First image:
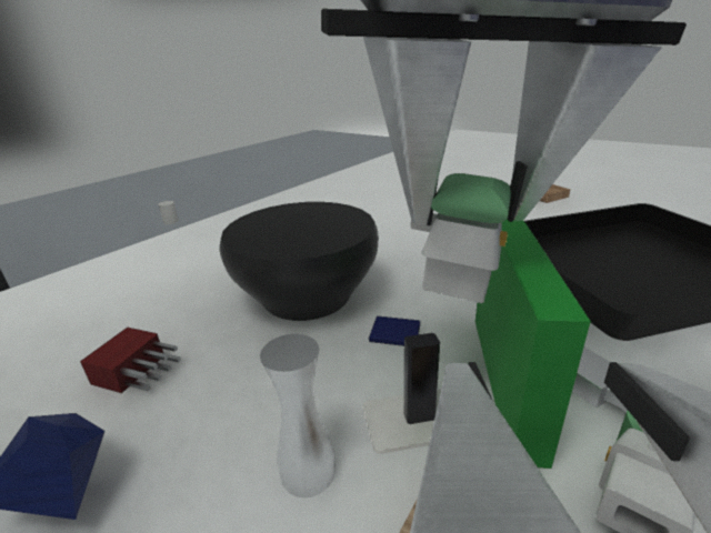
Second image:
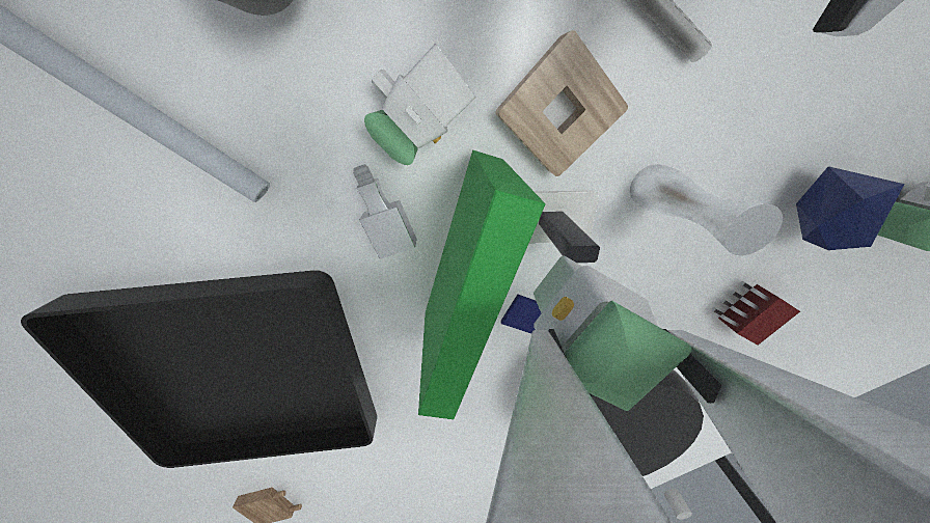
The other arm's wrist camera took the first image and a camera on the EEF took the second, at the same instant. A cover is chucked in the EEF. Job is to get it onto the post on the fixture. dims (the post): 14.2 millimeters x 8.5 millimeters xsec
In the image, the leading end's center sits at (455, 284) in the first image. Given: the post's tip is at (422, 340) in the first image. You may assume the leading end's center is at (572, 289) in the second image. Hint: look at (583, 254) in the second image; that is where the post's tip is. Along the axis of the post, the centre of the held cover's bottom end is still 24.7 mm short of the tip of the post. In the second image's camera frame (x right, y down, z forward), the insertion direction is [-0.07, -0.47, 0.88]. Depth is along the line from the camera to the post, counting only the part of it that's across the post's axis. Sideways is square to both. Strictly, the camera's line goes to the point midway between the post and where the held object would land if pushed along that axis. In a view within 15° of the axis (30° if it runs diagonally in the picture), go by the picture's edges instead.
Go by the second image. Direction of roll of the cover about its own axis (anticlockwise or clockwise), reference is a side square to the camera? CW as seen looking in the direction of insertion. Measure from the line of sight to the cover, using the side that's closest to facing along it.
anticlockwise
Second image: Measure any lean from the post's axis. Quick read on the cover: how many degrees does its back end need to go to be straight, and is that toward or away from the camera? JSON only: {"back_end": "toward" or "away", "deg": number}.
{"back_end": "away", "deg": 6}
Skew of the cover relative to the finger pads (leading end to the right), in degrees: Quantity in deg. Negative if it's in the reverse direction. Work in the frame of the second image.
0
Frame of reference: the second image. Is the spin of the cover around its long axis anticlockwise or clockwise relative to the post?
clockwise
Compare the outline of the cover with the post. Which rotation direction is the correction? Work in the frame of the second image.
Counterclockwise
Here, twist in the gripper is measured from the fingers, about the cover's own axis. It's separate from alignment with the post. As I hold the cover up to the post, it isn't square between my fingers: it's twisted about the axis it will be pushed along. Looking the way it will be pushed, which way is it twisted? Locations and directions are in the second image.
Clockwise
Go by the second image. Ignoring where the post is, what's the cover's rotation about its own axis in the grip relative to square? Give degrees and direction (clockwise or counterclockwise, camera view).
30° clockwise
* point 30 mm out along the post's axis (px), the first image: (424, 279)
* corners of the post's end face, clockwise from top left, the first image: (403, 336), (434, 332), (441, 344), (408, 349)
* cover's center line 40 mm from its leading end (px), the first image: (473, 191)
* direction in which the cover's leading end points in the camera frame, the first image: [-0.03, 0.84, 0.53]
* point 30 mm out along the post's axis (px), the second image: (616, 292)
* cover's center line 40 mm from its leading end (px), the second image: (622, 364)
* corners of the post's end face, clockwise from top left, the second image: (569, 246), (600, 245), (596, 262), (566, 263)
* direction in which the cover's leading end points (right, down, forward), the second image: [0.00, -0.40, 0.92]
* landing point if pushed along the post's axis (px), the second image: (552, 258)
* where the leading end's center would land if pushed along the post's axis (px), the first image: (451, 333)
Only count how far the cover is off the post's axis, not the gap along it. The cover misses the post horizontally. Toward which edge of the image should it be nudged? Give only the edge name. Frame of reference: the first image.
left
